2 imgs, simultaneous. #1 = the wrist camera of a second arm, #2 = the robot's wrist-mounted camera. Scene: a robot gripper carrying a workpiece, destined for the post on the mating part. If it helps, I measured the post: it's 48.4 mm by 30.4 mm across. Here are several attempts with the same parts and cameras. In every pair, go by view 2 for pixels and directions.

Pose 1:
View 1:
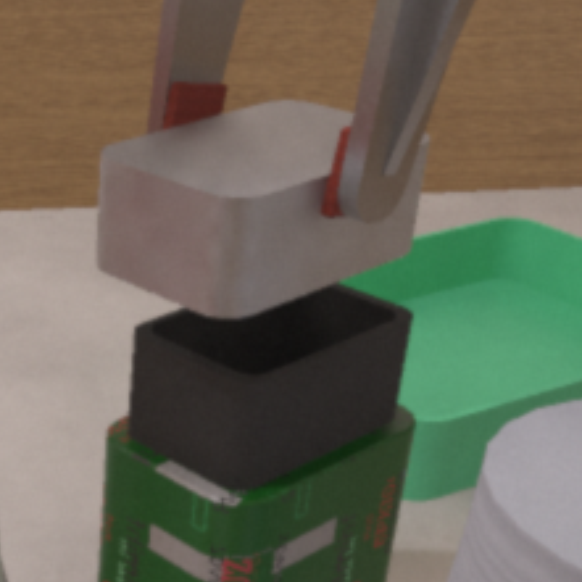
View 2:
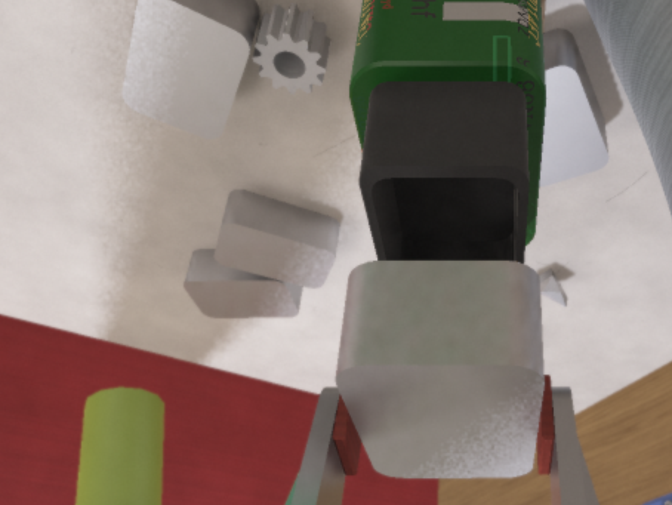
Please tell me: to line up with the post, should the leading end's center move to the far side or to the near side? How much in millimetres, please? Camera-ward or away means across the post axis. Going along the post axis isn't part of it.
near side, 8 mm
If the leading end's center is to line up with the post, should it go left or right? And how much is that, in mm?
left, 1 mm
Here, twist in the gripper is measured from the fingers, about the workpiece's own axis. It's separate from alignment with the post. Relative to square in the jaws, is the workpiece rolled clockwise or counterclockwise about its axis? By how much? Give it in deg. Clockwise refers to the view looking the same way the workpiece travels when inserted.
0°
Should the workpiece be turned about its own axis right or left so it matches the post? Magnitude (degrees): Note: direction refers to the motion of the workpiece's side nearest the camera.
0°
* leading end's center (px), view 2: [450, 338]
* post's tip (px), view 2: [450, 253]
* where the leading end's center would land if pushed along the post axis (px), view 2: [453, 277]

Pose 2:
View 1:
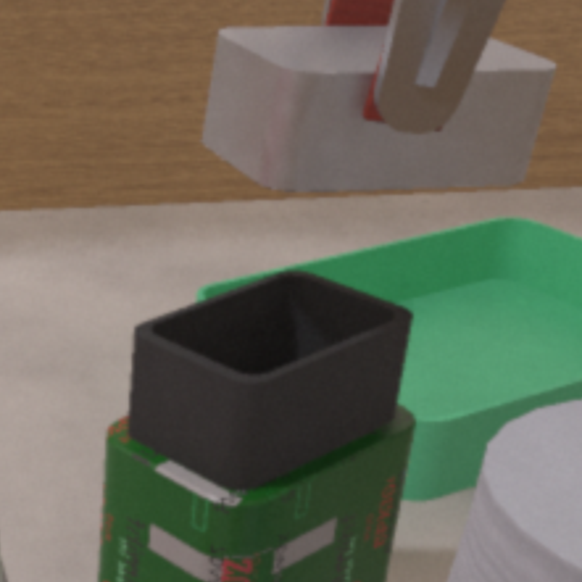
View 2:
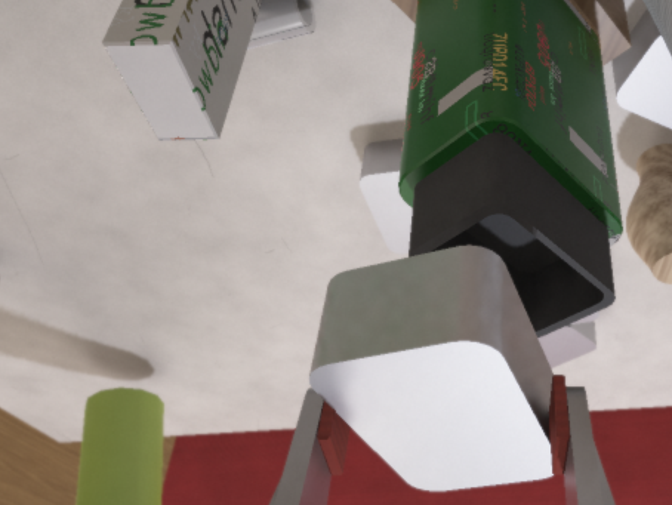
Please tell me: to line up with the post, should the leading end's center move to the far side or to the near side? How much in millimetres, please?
far side, 14 mm
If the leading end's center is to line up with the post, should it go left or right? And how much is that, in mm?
right, 14 mm
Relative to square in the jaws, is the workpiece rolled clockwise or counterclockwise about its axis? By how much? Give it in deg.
counterclockwise, 18°
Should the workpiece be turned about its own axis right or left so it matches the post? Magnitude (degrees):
left, 24°
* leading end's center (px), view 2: [453, 341]
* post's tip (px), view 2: [516, 280]
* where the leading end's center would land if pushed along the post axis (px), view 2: [457, 241]

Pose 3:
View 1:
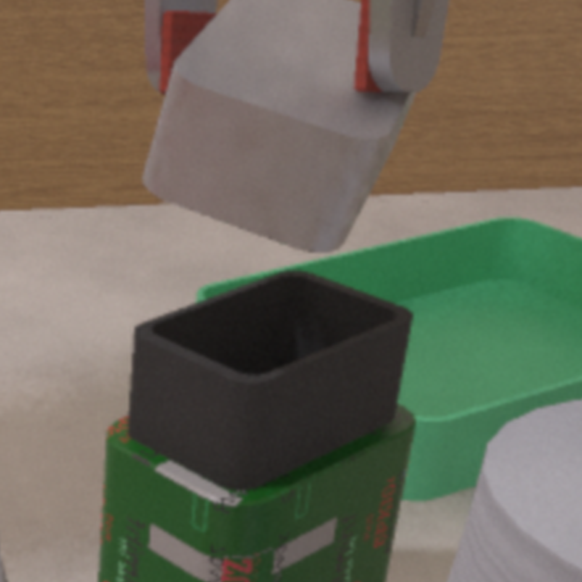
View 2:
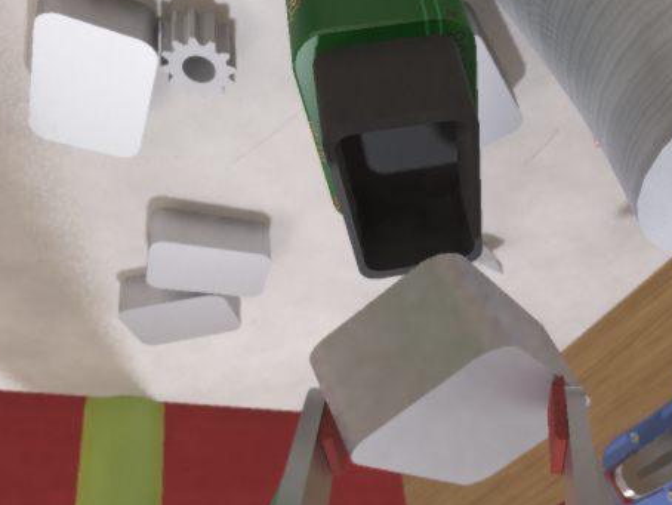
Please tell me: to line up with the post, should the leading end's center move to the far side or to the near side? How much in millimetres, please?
near side, 6 mm
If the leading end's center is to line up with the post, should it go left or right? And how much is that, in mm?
0 mm
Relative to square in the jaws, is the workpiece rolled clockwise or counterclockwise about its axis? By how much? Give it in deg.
counterclockwise, 27°
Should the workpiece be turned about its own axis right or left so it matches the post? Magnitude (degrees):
right, 27°
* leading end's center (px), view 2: [441, 344]
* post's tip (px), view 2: [412, 204]
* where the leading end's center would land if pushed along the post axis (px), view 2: [416, 222]

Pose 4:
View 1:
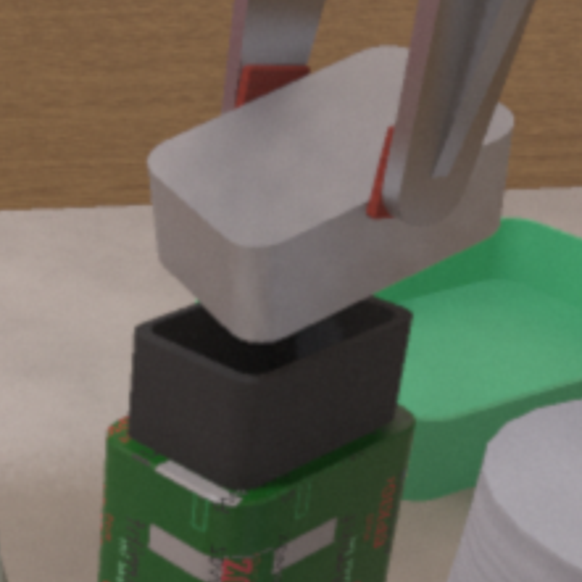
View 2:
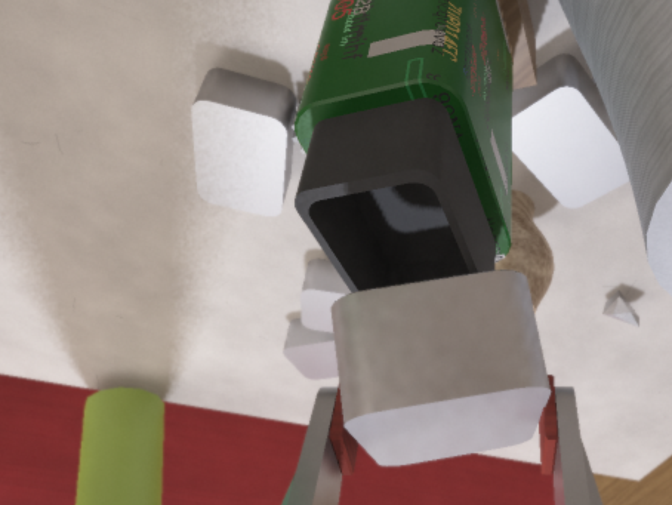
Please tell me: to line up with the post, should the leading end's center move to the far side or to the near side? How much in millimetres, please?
far side, 3 mm
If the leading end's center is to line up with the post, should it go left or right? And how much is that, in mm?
left, 8 mm
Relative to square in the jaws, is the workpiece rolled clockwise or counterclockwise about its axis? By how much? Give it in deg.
clockwise, 1°
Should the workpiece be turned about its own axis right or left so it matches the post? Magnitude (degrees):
left, 15°
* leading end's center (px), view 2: [437, 333]
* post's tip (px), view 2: [403, 264]
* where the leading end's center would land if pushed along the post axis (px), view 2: [443, 260]
